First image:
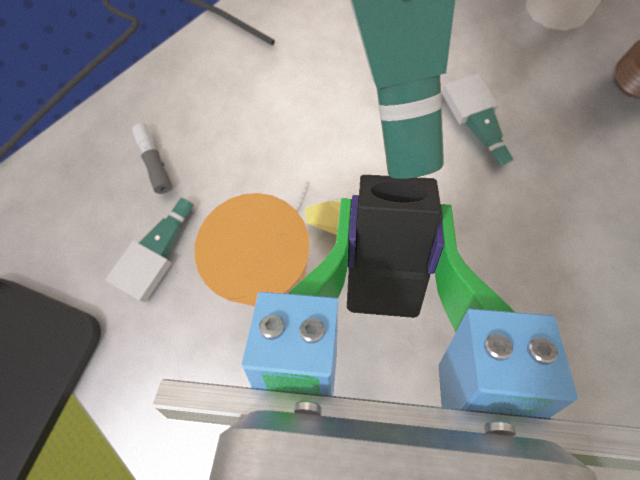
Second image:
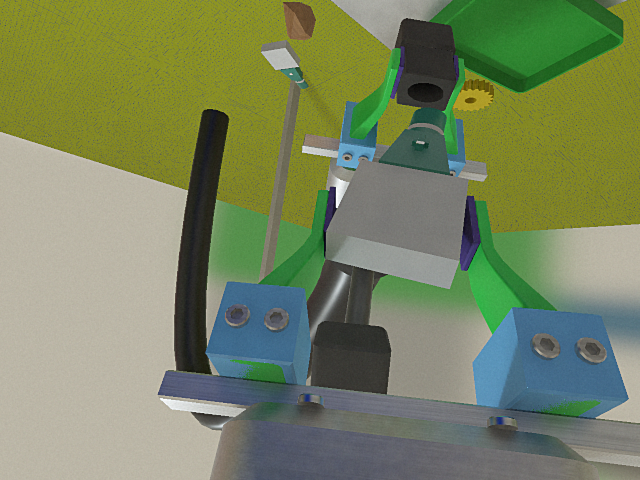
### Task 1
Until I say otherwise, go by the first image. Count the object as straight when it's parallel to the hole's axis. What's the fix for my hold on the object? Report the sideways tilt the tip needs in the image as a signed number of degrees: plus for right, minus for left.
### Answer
-13.5°

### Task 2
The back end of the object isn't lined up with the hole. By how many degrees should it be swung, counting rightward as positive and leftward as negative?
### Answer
+13.5°

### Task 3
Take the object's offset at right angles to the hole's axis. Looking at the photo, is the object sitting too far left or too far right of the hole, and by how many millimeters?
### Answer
Too far right, 3.1 mm

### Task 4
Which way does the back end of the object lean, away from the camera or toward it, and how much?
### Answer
Away from the camera, 6.3 degrees.

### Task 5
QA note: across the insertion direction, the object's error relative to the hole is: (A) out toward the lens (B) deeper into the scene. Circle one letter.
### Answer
A

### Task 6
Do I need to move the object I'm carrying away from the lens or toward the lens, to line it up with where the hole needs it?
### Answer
I need to move it away from the lens.

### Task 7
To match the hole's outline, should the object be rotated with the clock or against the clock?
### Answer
with
